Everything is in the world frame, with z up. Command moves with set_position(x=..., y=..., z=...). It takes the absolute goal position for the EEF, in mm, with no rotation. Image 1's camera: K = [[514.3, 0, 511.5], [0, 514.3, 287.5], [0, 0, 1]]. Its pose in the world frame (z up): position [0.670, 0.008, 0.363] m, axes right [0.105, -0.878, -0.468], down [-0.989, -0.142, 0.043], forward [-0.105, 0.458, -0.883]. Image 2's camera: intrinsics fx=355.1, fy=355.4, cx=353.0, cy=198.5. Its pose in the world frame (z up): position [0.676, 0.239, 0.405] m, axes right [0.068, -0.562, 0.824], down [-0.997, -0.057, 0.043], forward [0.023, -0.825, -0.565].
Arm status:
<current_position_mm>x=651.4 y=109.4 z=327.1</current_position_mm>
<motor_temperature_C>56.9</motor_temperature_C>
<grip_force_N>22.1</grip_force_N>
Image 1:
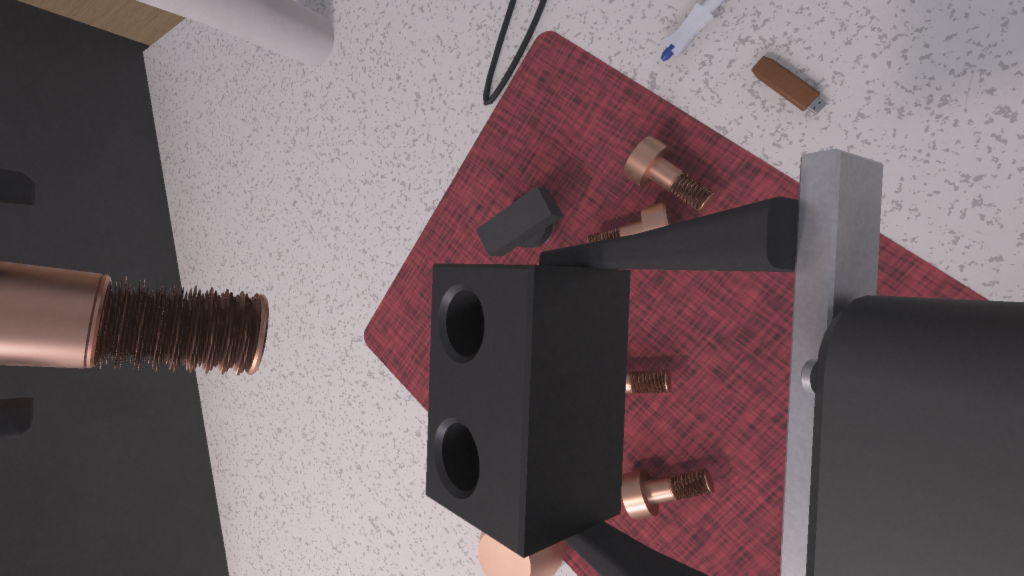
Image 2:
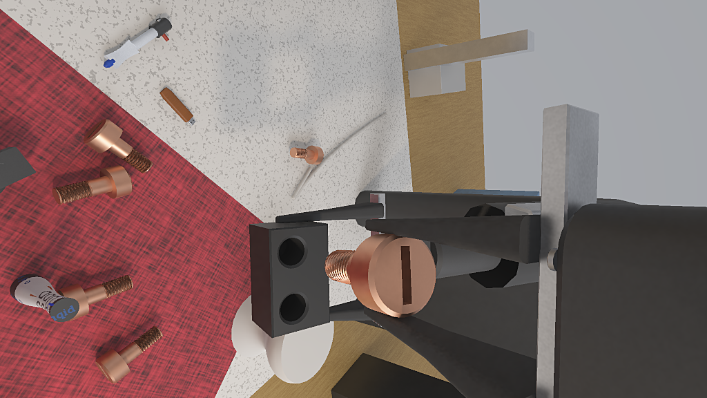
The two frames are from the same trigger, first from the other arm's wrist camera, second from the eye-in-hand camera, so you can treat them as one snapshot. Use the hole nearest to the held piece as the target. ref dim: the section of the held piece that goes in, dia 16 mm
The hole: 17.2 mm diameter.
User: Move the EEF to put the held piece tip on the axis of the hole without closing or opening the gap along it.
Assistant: set_position(x=651.3, y=111.4, z=326.3)
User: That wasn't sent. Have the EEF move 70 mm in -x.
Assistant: set_position(x=581.4, y=109.4, z=327.1)
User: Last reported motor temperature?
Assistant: 56.9 C
